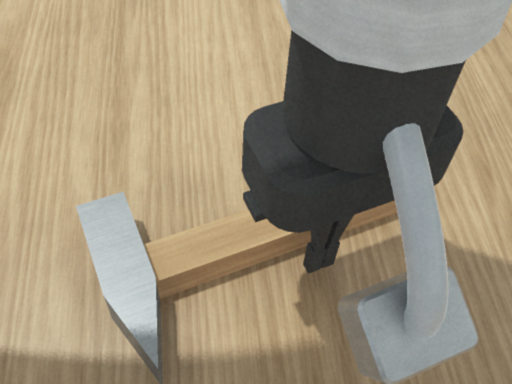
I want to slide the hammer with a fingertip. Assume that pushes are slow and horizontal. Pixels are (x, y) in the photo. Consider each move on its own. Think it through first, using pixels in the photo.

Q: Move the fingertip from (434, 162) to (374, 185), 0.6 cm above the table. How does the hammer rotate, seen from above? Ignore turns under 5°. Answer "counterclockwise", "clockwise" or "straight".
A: Center of mass: (140, 267)
Looking along the push, its line passes 0.1 cm left of the center of mass.
That leaves almost no lever to turn it.
Answer: straight

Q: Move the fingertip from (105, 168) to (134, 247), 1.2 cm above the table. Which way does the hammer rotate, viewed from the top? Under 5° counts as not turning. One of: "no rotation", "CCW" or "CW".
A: Center of mass: (140, 267)
The line of the push goes through the center of mass.
That leaves almost no lever to turn it.
Answer: no rotation

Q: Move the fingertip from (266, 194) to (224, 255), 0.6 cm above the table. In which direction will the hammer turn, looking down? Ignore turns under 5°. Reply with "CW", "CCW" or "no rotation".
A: Center of mass: (140, 267)
Looking along the push, its line passes 3.4 cm left of the center of mass.
Pushing on the left turns it clockwise.
Answer: CW

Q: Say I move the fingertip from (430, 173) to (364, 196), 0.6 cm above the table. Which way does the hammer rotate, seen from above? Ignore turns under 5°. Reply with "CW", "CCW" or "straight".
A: Center of mass: (140, 267)
The line of the push goes through the center of mass.
That leaves almost no lever to turn it.
Answer: straight

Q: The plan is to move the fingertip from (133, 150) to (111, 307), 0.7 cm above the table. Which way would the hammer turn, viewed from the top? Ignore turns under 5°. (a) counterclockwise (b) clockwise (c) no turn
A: Center of mass: (140, 267)
Looking along the push, its line passes 1.4 cm right of the center of mass.
Pushing on the right turns it counterclockwise.
Answer: a

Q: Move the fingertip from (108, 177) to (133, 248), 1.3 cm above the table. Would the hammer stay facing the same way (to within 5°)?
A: Center of mass: (140, 267)
The line of the push goes through the center of mass.
That leaves almost no lever to turn it.
Answer: Yes.
